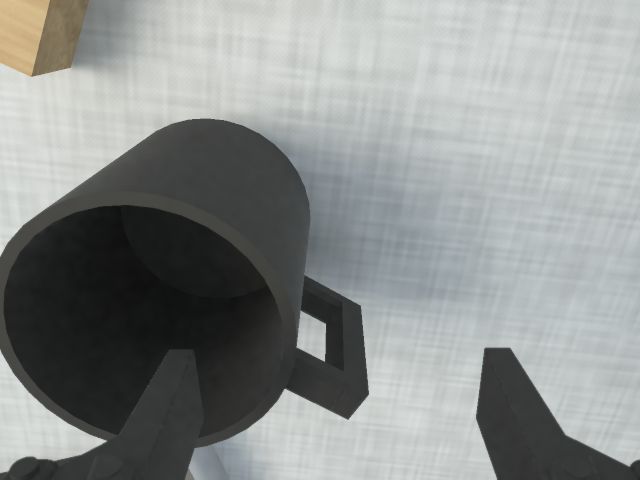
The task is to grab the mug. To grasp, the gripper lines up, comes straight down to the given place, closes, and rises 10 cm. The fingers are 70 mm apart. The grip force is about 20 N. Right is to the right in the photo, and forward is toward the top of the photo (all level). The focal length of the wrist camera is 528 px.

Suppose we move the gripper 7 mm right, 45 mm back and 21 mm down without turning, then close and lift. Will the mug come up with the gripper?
No
